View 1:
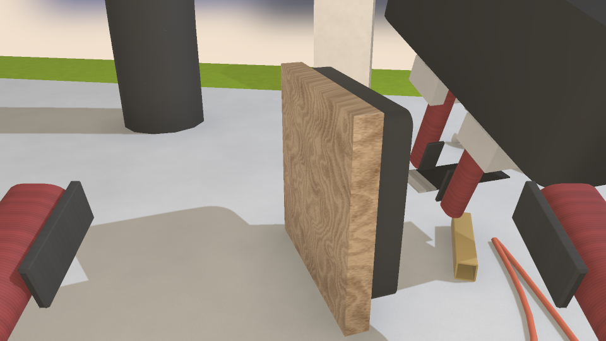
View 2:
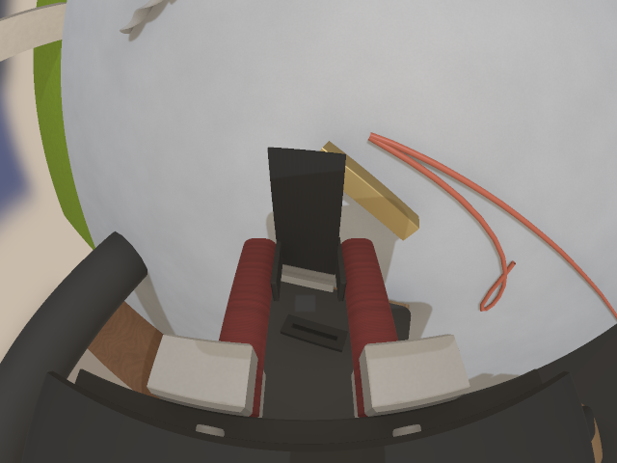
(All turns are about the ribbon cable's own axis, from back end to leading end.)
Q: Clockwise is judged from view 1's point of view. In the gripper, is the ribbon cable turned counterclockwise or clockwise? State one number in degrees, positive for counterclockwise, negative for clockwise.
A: 16

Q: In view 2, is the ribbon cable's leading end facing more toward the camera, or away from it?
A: away

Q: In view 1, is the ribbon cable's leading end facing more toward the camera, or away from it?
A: toward
